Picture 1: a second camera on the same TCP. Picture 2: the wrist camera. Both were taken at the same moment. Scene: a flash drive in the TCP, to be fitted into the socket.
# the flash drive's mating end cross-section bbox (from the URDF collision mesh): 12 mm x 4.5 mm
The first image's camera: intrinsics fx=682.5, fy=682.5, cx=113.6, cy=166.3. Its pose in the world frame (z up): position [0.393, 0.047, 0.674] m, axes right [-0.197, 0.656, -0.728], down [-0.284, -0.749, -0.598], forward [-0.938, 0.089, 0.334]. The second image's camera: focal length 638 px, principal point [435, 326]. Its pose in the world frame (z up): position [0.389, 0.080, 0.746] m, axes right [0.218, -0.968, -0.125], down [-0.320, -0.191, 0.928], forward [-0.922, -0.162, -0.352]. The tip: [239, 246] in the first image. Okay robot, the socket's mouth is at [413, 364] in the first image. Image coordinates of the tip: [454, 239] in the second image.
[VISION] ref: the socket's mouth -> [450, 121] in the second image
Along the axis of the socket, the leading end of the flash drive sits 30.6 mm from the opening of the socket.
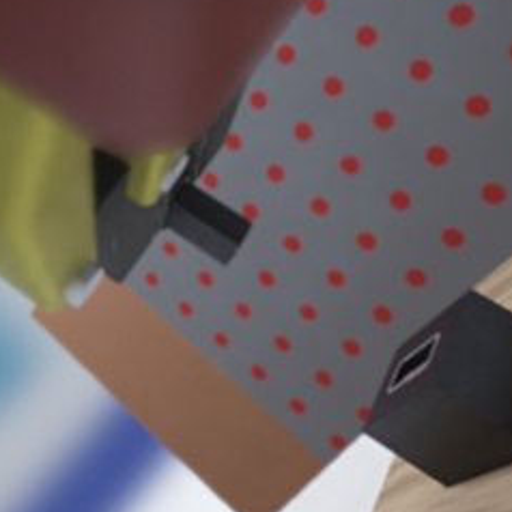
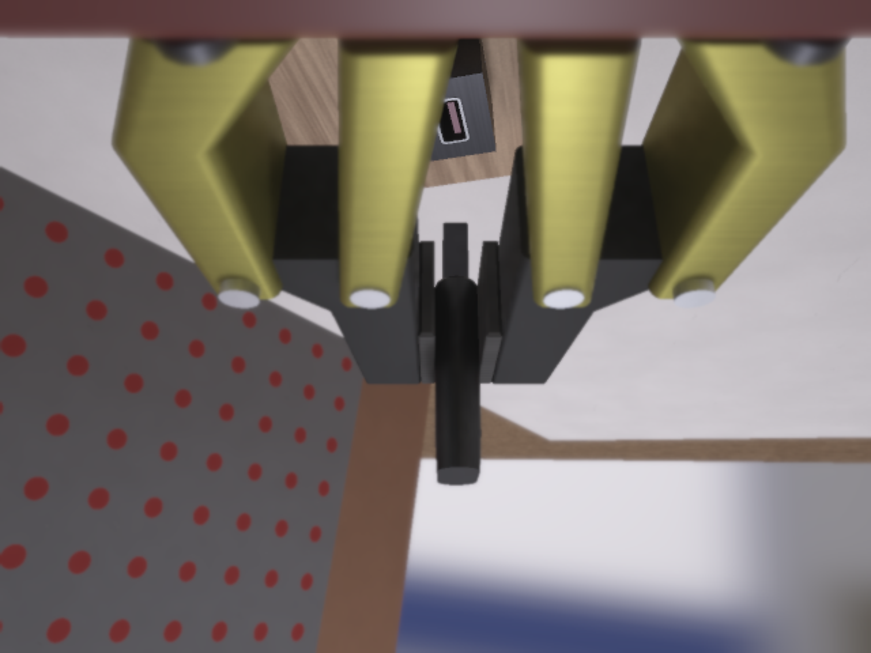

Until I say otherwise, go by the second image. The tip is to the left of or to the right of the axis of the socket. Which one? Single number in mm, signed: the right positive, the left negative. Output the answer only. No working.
-0.4

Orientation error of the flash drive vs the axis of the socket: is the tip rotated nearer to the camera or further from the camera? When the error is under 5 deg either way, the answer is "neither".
neither

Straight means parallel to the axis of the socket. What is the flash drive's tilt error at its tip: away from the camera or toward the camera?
The tip is off by 2° away from the camera.

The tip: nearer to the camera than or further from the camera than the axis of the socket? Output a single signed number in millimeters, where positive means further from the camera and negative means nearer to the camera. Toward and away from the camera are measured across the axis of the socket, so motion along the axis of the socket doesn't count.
-3.3

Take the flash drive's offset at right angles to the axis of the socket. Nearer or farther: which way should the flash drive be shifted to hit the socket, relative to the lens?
Farther

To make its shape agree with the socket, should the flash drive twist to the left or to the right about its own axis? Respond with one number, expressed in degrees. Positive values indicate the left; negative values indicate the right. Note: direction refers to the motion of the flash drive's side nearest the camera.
11

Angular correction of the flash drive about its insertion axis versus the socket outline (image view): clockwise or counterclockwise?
counterclockwise

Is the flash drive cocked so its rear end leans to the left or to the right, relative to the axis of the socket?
Left

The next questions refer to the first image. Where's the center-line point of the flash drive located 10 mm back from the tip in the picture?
[186, 211]

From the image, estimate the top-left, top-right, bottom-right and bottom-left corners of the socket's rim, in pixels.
[400, 364], [438, 335], [427, 364], [389, 390]

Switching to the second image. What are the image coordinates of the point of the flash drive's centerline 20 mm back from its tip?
[455, 336]

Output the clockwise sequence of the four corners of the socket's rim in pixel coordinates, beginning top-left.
[432, 103], [457, 99], [466, 138], [444, 142]

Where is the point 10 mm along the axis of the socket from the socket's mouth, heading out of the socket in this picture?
[452, 160]

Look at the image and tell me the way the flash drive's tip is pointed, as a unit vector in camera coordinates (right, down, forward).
[0.00, -0.91, 0.41]

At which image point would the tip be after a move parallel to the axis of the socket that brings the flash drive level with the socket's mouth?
[447, 111]

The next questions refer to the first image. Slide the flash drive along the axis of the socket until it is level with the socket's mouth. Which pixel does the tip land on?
[422, 357]
